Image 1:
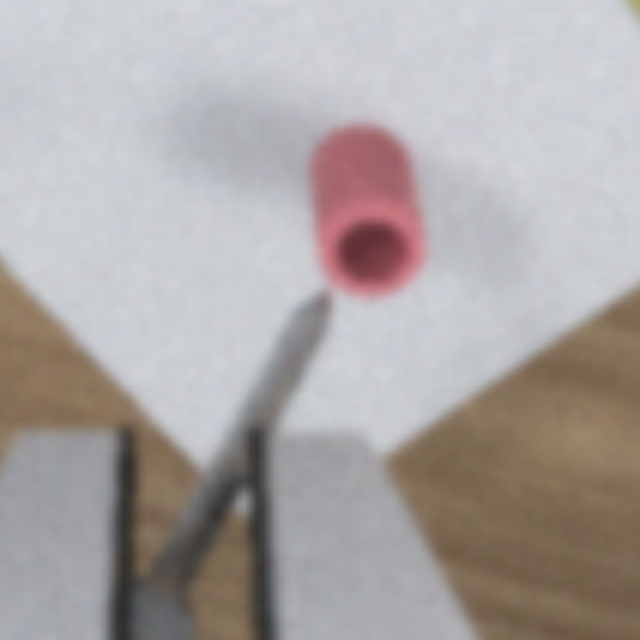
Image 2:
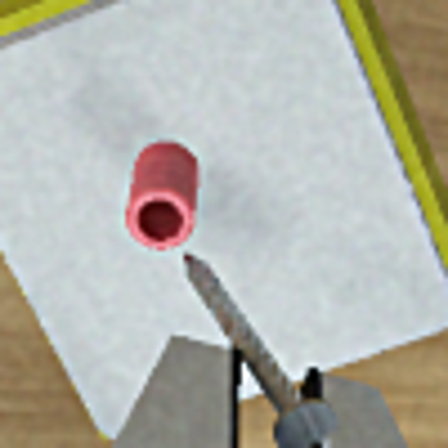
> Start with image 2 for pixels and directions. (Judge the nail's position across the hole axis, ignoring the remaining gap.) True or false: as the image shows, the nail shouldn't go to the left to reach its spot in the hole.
False

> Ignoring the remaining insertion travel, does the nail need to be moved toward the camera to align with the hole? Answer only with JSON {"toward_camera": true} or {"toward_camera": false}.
{"toward_camera": true}

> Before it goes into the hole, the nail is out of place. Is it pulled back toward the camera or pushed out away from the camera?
Pushed out

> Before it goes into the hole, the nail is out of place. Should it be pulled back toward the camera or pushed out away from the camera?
Pulled back

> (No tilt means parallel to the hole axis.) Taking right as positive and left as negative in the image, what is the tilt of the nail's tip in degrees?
-20°

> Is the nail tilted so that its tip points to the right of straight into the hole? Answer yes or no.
no
